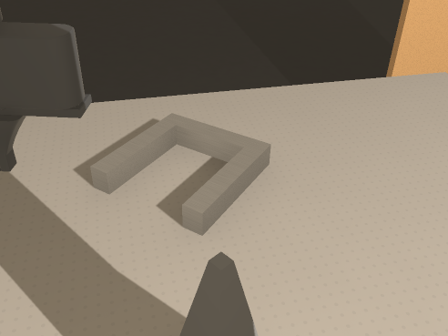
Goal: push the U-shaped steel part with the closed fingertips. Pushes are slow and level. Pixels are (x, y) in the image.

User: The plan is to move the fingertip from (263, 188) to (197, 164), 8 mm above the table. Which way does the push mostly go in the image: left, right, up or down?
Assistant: left

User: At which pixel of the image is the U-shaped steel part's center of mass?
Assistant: (192, 159)

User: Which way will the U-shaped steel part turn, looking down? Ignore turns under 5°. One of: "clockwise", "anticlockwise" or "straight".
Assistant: straight
